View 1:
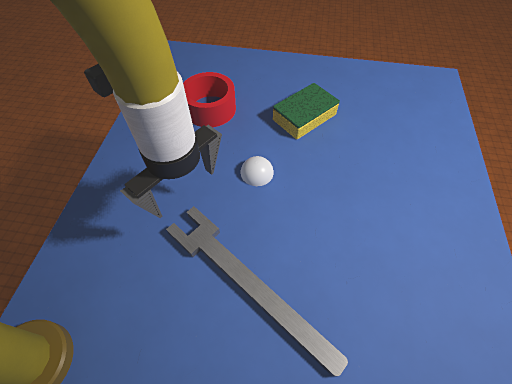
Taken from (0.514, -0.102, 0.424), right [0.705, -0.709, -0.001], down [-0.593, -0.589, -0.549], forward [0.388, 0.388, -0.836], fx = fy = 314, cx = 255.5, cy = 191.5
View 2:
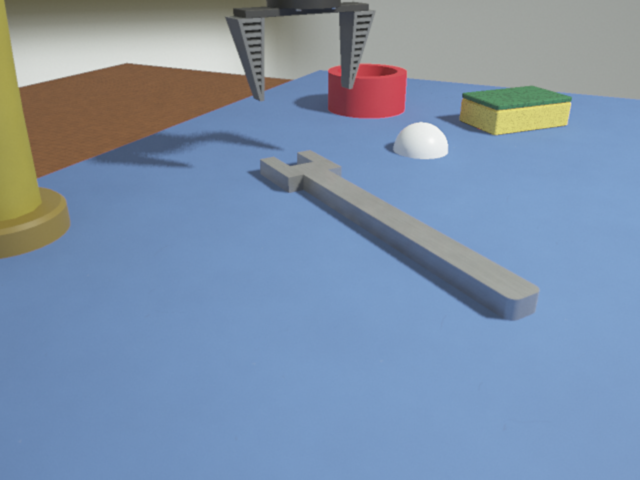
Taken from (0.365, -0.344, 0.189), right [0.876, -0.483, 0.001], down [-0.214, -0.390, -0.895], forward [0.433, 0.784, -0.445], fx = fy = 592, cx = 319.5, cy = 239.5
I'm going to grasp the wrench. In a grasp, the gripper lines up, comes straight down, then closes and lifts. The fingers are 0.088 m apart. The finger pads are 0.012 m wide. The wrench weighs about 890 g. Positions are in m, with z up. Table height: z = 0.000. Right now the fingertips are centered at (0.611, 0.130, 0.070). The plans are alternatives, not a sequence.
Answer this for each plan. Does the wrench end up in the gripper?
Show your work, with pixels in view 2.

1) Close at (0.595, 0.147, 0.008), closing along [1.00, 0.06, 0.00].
Open fingertips: (240, 165) and (321, 149)
Their height above the table: 0.008 m
Way in: clear.
Between the pads: nothing. They close 0.004 m to the side of it.
Answer: No

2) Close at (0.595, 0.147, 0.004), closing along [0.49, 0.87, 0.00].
Open fingertips: (279, 177) and (285, 147)
Their height above the table: 0.004 m
Way in: a finger hits the wrench at (273, 168).
Answer: No
